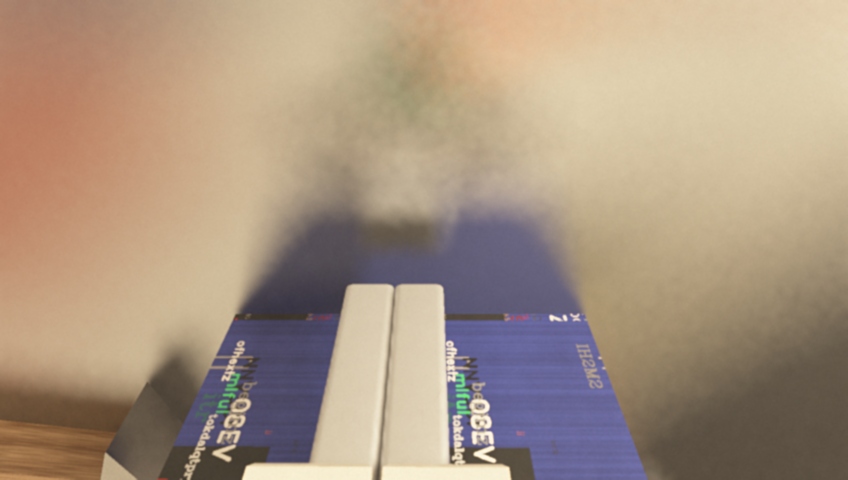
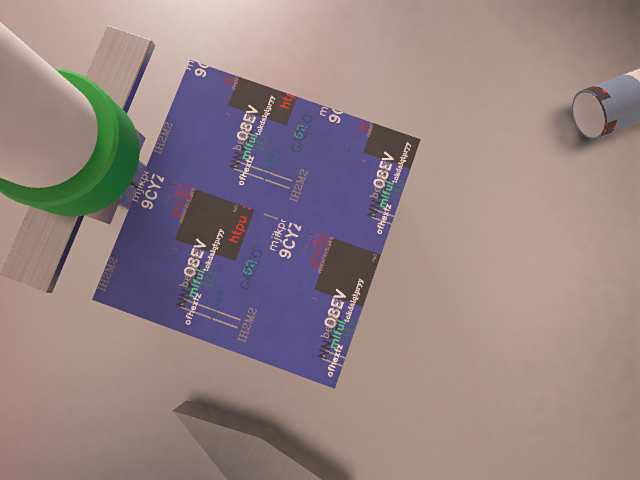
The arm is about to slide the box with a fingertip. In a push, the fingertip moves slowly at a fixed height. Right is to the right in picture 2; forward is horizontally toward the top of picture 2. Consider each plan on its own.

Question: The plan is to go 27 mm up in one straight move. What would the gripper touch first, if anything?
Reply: Nothing

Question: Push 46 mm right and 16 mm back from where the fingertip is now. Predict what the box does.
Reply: It slides along with almost no turn.

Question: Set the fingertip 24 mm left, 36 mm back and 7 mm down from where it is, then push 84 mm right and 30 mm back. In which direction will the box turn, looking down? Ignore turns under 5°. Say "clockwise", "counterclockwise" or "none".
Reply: counterclockwise

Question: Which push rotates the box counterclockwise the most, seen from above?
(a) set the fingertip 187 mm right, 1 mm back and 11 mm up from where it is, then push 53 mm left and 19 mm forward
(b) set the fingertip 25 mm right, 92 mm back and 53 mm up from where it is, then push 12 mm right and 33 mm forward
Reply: (a)

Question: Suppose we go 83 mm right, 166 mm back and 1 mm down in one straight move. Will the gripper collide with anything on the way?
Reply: Yes

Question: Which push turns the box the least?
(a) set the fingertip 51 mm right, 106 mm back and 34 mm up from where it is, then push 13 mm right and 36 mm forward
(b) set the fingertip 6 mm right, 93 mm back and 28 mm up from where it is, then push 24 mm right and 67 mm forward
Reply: (a)

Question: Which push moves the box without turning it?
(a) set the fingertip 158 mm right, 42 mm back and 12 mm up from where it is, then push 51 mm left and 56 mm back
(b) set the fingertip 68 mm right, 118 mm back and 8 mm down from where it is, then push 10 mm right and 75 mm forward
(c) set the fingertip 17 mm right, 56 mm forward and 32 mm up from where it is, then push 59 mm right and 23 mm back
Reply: (b)
